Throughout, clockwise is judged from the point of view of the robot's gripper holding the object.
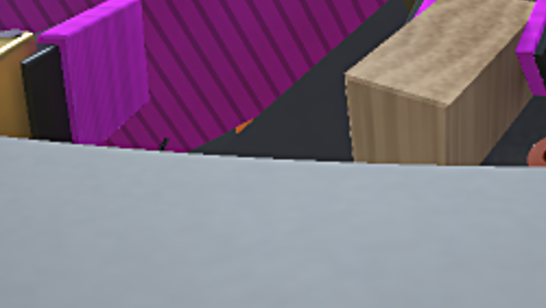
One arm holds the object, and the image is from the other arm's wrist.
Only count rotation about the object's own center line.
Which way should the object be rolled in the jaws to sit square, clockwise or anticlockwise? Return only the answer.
clockwise
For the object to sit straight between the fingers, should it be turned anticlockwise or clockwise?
clockwise
